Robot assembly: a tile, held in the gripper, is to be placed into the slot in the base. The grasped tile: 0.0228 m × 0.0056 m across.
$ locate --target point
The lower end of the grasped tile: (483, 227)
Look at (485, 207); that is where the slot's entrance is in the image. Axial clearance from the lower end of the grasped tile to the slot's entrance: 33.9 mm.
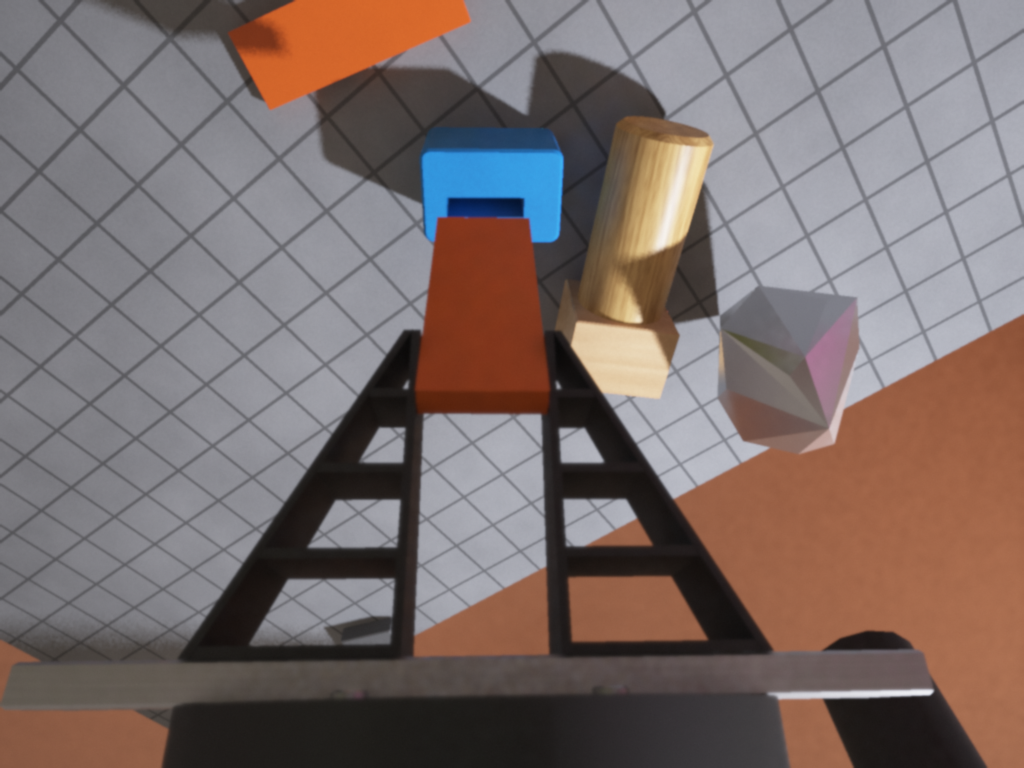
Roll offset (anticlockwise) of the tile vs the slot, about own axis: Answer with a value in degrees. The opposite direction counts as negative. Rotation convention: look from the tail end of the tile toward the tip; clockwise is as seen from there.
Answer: -1

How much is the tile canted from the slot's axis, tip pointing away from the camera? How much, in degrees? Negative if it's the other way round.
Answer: -7

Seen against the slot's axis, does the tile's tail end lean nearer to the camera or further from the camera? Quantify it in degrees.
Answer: further, 7°

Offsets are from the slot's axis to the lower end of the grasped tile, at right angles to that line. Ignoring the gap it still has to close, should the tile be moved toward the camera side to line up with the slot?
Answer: No

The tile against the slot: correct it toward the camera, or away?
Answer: away

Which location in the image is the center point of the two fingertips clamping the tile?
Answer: (482, 347)

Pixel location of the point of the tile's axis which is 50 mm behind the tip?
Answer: (483, 344)

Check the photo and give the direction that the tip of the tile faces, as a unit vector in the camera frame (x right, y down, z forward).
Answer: [-0.03, -0.63, 0.77]

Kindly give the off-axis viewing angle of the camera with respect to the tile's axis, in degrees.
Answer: 26°

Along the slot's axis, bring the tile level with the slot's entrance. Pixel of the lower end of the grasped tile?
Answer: (483, 189)

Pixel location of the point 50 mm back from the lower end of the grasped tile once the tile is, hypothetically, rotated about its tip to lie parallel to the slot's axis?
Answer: (483, 316)

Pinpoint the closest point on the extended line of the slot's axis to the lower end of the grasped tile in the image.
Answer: (485, 248)
